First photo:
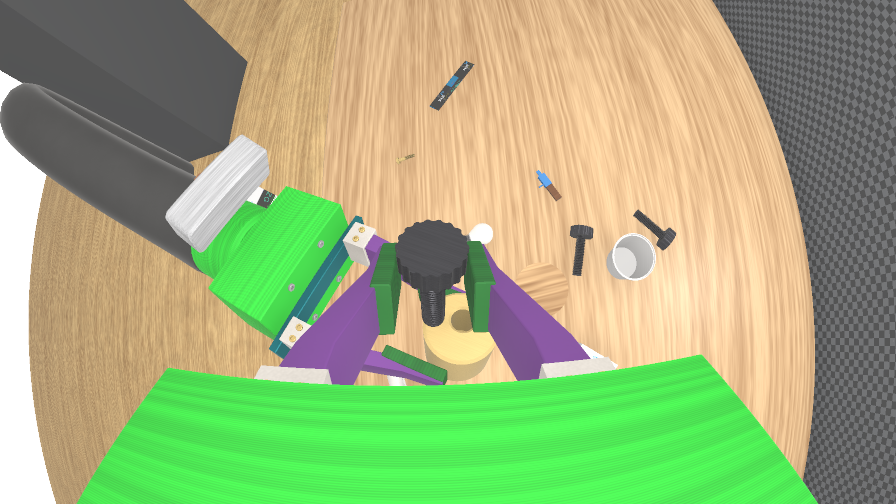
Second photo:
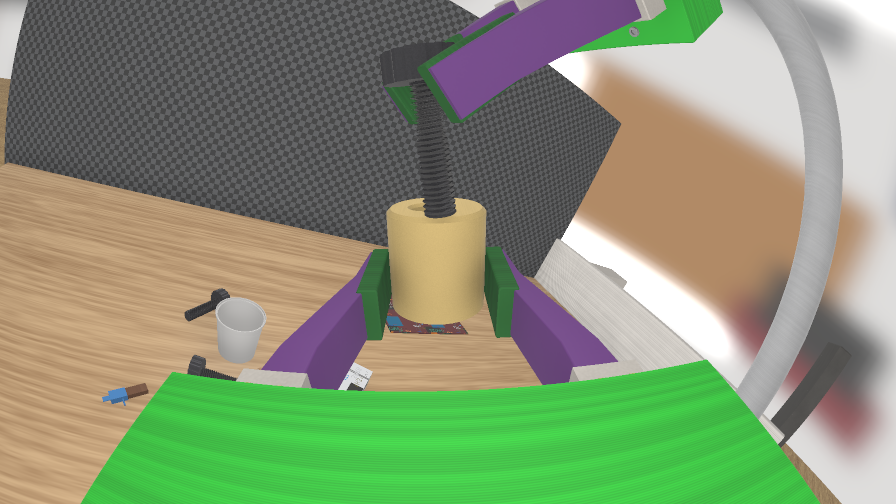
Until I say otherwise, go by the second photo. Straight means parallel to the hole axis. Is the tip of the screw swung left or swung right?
It's swung right.
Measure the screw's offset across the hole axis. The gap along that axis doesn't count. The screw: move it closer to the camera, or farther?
Farther
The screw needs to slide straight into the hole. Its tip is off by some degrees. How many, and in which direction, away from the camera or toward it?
2 degrees, away from the camera.
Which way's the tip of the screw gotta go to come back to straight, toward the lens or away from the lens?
Toward
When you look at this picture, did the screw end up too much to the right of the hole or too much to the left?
right
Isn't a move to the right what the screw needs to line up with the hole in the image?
No
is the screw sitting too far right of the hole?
yes
